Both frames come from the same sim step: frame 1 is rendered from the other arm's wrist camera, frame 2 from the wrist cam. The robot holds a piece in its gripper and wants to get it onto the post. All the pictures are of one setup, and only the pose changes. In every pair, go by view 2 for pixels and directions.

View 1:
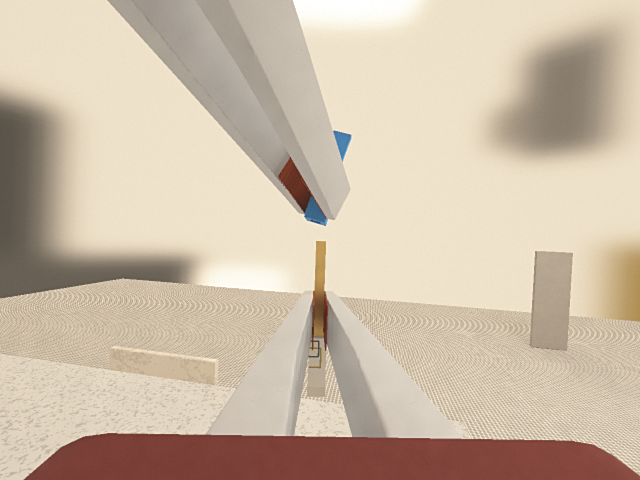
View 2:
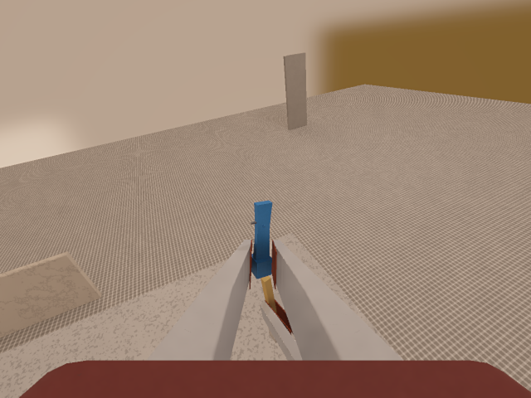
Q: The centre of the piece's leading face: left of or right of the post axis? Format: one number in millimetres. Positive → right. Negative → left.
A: -3

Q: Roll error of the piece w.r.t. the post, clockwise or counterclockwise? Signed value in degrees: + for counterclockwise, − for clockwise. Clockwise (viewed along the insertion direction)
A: -8

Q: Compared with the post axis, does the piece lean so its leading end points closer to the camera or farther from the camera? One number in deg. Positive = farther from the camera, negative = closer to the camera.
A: -12

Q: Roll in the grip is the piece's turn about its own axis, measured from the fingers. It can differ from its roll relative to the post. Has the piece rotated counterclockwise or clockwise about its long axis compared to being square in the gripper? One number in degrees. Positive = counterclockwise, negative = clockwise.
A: 26
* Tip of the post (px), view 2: [265, 277]

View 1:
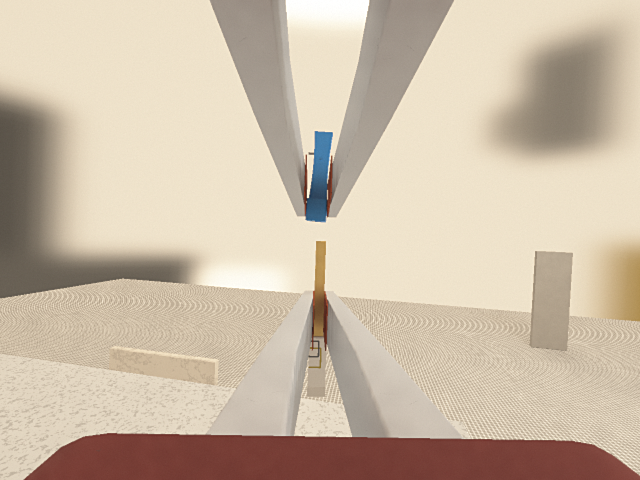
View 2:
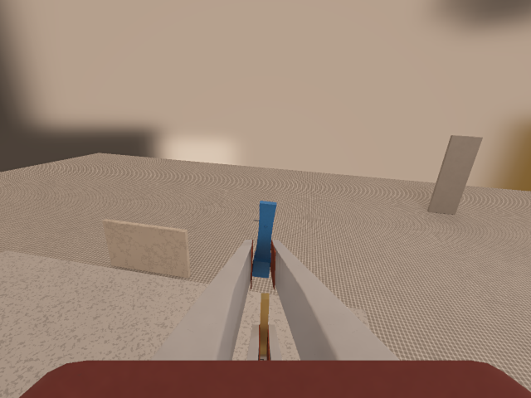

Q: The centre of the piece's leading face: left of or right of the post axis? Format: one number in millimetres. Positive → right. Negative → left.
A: -4

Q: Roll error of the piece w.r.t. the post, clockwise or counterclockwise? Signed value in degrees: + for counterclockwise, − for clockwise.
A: -5

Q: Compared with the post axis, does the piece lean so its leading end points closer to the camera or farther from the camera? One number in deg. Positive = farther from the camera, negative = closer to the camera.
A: 0

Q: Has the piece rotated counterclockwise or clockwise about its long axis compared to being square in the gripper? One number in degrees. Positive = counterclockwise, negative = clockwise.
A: -5
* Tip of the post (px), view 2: [265, 296]

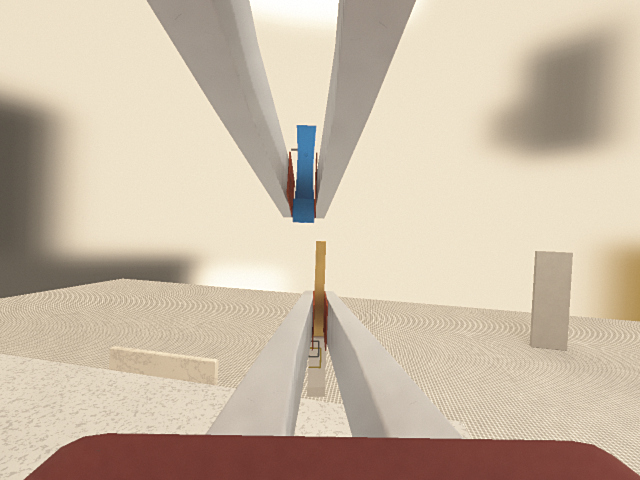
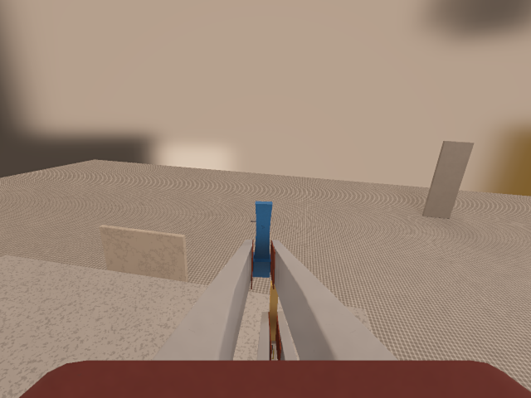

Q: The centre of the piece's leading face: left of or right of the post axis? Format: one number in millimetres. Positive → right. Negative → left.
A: -10

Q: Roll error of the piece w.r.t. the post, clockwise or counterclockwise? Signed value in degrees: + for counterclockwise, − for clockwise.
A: -1

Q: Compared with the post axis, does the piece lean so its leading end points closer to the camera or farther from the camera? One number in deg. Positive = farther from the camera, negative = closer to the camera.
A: 2

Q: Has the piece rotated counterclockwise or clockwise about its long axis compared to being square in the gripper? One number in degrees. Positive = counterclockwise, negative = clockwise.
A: 0
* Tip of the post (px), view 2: [274, 283]
